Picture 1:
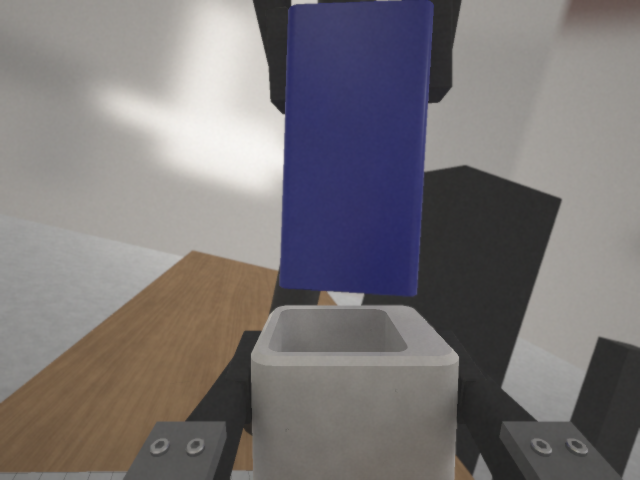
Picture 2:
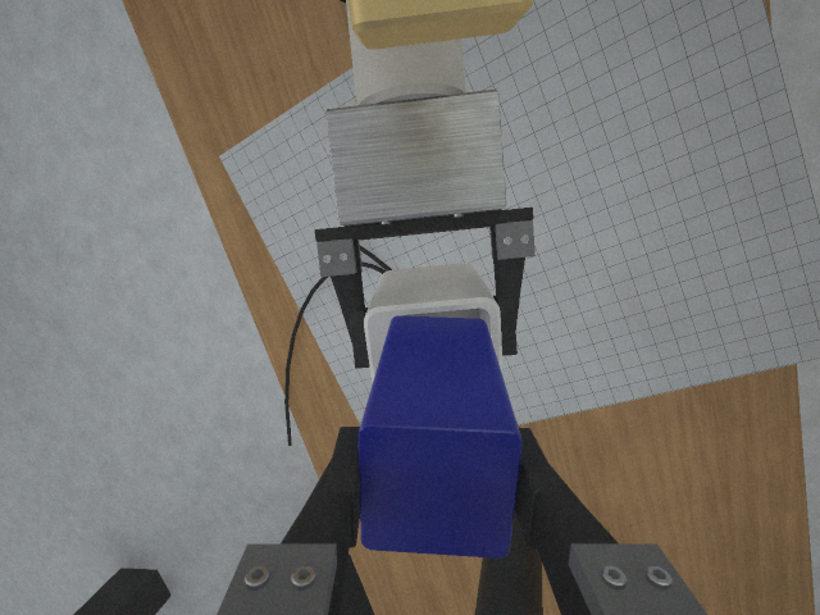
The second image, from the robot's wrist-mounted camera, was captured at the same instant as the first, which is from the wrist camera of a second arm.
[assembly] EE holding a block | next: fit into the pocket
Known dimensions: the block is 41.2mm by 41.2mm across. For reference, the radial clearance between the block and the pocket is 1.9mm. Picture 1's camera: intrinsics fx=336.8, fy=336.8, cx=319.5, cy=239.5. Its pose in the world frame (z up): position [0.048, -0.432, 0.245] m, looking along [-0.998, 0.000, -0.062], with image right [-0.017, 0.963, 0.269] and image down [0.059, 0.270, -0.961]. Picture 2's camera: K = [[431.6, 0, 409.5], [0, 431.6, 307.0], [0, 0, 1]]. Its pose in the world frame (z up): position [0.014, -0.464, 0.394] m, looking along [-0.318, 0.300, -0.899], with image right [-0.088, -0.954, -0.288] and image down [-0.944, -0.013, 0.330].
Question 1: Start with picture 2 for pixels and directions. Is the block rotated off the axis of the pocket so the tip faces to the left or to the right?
Right
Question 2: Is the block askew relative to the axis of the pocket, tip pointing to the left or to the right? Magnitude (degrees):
Right, 2 deg
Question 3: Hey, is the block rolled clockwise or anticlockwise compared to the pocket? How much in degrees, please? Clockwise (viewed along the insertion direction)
Clockwise, 7 deg
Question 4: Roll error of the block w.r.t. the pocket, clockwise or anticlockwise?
Clockwise
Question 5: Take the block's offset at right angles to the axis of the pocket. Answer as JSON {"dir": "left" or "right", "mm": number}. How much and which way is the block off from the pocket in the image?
{"dir": "left", "mm": 4}
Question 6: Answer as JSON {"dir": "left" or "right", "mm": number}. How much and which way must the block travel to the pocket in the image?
{"dir": "right", "mm": 4}
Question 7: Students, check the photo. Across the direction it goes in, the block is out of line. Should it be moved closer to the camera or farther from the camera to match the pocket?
Farther
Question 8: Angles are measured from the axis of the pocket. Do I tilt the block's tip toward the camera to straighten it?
No.
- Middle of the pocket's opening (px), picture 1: x=335, y=326
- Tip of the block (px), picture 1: x=348, y=280
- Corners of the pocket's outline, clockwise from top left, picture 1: x=282, y=308, x=384, y=308, x=411, y=352, x=265, y=352
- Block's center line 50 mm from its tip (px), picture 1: x=355, y=135
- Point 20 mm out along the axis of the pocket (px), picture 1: x=335, y=274
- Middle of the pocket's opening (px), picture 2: x=445, y=355
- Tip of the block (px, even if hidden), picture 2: x=437, y=360
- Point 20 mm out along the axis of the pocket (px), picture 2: x=448, y=373
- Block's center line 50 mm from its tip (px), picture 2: x=437, y=426
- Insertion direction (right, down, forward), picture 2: [0.02, -0.29, 0.96]
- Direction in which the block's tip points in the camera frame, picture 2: [0.06, -0.32, 0.95]
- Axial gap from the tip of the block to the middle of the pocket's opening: 19 mm
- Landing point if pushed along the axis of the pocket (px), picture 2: x=435, y=344
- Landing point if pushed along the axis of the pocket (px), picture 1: x=348, y=332
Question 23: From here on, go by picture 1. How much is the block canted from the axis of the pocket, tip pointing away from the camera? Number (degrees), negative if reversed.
-2
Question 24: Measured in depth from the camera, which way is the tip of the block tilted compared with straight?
Toward the camera
